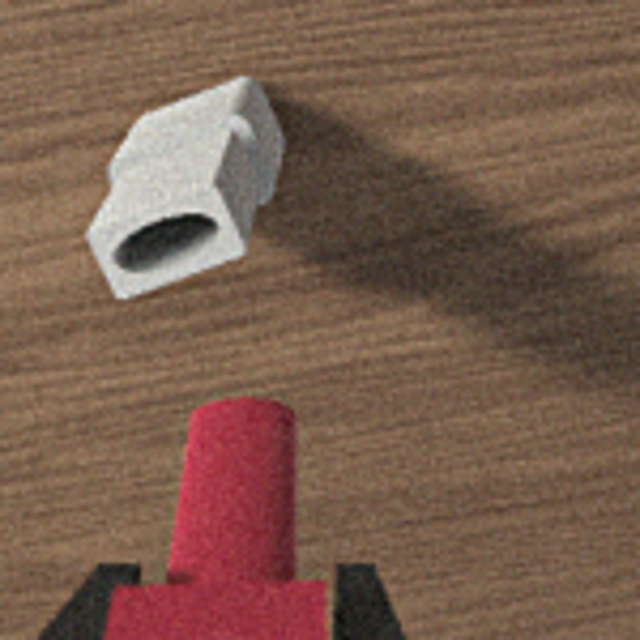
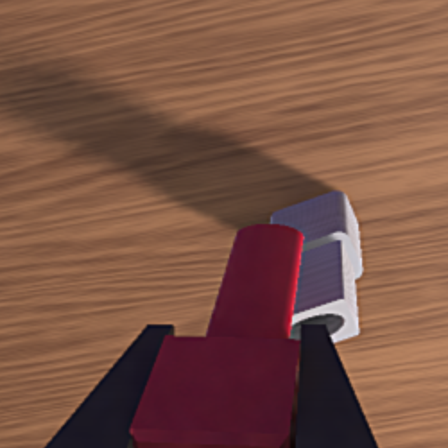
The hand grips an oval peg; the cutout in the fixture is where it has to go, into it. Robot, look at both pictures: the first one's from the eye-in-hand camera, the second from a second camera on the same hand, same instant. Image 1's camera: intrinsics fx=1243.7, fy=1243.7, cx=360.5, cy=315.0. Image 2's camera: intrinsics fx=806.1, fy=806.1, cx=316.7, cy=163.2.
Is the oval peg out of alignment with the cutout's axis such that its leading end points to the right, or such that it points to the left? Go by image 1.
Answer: Left
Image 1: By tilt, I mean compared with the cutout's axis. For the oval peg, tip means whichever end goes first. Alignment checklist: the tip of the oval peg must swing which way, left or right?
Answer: right
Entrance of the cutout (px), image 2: x=313, y=329
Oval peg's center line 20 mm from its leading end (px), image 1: x=237, y=505
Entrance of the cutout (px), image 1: x=165, y=243
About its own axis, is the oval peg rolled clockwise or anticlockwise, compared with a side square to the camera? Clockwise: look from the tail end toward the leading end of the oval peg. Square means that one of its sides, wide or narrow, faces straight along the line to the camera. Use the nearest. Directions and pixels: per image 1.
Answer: Anticlockwise
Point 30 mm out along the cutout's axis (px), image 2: x=313, y=430
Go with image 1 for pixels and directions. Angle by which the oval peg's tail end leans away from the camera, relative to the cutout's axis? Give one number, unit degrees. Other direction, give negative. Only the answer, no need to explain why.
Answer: 0
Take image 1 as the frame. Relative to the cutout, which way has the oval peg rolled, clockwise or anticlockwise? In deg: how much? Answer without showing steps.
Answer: 21° clockwise
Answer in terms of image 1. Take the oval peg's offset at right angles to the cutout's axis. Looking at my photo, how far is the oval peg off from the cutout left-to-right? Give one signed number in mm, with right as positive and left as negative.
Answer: +14.8 mm
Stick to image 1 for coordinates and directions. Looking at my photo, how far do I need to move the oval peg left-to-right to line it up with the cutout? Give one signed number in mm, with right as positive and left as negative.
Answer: -14.8 mm
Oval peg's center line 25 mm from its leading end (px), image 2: x=253, y=307
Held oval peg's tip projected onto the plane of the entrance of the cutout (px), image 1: x=244, y=411
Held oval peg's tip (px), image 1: x=243, y=417
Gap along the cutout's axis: 1.6 mm
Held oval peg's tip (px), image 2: x=269, y=236
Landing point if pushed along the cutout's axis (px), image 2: x=270, y=232
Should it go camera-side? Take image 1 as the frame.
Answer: Yes.
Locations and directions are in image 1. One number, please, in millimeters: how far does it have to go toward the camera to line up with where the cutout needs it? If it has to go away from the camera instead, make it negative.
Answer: +19.4 mm
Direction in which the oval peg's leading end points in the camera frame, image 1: [-0.05, -0.41, 0.91]
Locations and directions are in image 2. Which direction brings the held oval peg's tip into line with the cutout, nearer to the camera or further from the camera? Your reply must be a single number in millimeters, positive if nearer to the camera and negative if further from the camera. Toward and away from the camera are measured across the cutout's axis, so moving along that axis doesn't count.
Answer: -22.3
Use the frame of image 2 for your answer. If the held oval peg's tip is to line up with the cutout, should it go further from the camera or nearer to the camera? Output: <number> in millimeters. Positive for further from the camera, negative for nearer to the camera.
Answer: 22.3
